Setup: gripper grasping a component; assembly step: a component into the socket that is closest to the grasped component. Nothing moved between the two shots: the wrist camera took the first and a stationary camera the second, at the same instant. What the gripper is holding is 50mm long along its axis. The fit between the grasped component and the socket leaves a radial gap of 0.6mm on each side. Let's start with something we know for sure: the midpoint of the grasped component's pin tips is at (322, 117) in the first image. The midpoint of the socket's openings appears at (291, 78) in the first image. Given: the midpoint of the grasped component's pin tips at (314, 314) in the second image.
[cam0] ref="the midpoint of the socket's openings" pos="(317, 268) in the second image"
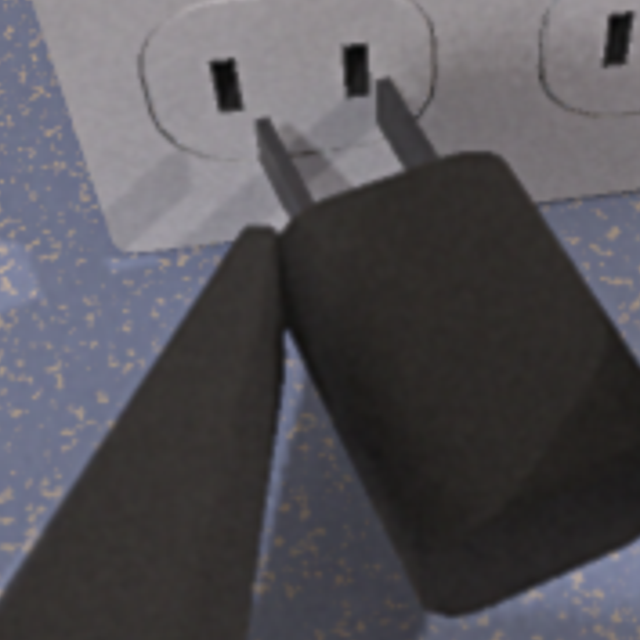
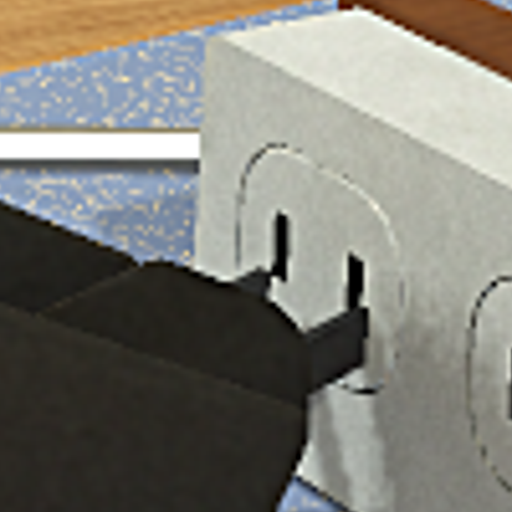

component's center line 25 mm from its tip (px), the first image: (429, 304)
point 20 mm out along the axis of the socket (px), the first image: (312, 237)
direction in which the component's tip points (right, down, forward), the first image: [-0.42, -0.74, 0.52]
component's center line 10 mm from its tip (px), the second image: (256, 343)
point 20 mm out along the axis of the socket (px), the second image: (162, 305)
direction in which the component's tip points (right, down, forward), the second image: [0.66, -0.14, 0.74]
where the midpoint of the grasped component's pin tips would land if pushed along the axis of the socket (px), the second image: (329, 310)
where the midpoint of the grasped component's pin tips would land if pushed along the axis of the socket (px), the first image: (320, 102)

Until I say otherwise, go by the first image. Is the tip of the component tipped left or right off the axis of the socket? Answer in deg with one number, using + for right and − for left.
-16

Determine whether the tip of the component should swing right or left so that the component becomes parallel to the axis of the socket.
right

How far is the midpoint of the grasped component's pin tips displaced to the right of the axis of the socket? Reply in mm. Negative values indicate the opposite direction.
2.5

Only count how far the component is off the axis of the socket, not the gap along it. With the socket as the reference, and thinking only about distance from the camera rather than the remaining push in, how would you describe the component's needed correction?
Closer to the camera

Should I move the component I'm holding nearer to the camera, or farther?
I should move it nearer.

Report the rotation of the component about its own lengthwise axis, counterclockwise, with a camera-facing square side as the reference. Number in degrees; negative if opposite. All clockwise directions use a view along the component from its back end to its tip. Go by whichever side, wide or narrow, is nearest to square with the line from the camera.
-17
